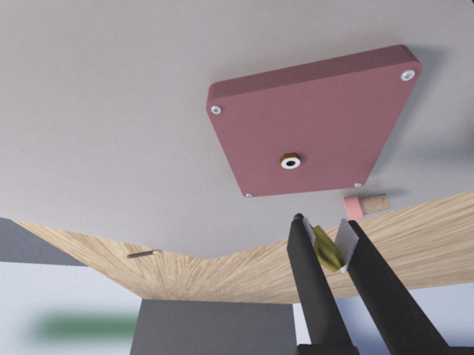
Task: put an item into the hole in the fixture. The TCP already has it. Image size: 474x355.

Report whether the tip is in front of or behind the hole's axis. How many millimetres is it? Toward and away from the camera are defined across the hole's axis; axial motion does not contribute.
behind, 0.5 mm
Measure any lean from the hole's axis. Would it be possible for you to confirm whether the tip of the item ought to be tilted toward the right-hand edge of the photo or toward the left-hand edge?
It ought to be tilted toward the right-hand edge.
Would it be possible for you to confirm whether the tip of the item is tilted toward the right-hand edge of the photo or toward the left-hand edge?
It is tilted toward the left-hand edge.
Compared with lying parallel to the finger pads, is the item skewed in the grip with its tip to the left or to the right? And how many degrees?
left, 32°
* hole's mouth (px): x=290, y=163
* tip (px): x=296, y=215
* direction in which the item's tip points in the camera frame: [-0.51, -0.71, 0.48]
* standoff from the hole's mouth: 35.0 mm
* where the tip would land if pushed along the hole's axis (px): x=288, y=164
